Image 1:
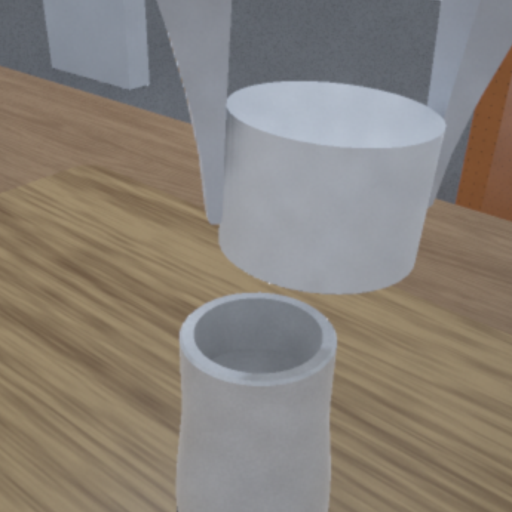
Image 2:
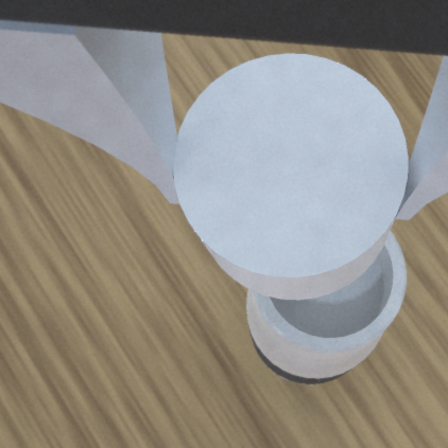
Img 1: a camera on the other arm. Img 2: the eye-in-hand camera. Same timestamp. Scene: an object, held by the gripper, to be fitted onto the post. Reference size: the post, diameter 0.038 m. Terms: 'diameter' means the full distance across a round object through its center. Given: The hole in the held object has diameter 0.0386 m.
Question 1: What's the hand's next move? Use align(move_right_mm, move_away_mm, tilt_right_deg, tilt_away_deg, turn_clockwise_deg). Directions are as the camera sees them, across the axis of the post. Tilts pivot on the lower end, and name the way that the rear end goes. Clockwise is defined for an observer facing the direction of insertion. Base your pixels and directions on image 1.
align(-11.8, 6.2, -3, -2, 0)
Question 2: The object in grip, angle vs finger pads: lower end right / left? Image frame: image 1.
Left
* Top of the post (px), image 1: (258, 333)
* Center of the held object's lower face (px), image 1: (316, 245)
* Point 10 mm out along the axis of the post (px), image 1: (259, 298)
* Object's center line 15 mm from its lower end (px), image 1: (325, 177)
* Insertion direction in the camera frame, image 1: [-0.02, 0.82, 0.58]
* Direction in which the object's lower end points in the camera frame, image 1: [-0.07, 0.83, 0.55]
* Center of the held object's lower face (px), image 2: (295, 203)
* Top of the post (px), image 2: (329, 273)
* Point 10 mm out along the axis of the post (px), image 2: (332, 265)
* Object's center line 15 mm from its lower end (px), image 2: (293, 183)
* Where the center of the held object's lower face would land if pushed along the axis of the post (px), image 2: (292, 234)
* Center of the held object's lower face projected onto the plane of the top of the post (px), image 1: (307, 351)
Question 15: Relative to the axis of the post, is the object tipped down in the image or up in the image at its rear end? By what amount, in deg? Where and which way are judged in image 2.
1° down
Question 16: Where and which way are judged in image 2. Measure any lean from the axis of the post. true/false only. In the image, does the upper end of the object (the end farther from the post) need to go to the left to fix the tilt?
false
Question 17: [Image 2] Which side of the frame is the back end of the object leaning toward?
Left
